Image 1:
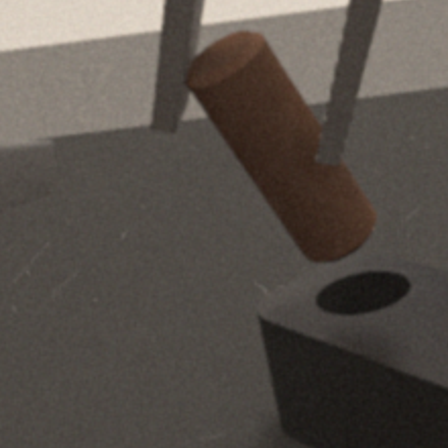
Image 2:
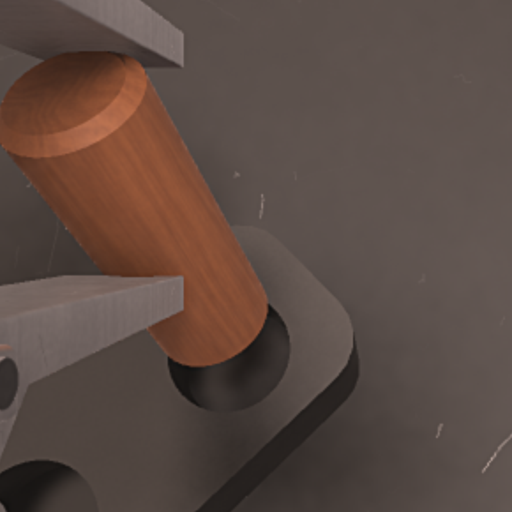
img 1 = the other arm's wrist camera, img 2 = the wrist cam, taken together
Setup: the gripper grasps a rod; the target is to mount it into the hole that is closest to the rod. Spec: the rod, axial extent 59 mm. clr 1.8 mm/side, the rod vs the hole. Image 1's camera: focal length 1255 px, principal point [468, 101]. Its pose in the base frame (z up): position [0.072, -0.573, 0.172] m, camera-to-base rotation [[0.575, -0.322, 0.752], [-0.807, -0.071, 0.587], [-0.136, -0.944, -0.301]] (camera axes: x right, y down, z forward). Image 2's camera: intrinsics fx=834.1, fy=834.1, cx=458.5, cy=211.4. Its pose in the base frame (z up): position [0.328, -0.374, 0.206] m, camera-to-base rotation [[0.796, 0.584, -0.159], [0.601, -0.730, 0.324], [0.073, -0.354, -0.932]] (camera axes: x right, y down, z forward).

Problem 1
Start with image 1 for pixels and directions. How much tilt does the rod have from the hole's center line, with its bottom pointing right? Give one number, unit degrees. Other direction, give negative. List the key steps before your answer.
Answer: Bottom at [343, 238]
50 mm back along its center line: [240, 82]
If it were straight, that would be at [308, 47]
The difference has a component of 73.2 px left
At about 4.29 px/mm, that's 73.2 / 4.29 = 17.1 mm
Its tail end leans asin(17.1 / 50) = 20° that way, so its bottom points right
=> 20
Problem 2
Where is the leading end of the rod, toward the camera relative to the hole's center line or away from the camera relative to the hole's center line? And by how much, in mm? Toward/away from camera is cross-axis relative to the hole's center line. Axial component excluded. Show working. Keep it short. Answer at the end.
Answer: Image 1: bottom at [343, 238], hole at [363, 292]
Image 2: bottom at [216, 322], hole at [229, 351]
Let g be the gap along the axis, d the offset away from image 1's camera, and s the offset to the right in image 1
s ≈ -2.4 mm
In image 1 it looks 13.9 mm out along the axis: 0.9 g + 0.43 d = 13.9
In image 2 it looks 1.9 mm across the axis (right is positive): 0.79 d - 0.61 s = 1.9
Solving: g = 15.2 mm, d = 0.6 mm
=> away, 0.6 mm
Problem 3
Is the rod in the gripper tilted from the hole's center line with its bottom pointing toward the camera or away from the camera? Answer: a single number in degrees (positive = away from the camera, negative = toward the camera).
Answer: 9
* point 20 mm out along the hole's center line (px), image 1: [350, 220]
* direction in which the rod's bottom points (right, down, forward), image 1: [0.44, 0.77, 0.46]
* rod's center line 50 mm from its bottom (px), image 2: [94, 136]
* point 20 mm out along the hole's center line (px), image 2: [209, 329]
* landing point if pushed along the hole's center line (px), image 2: [231, 339]
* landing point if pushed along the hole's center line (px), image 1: [353, 293]
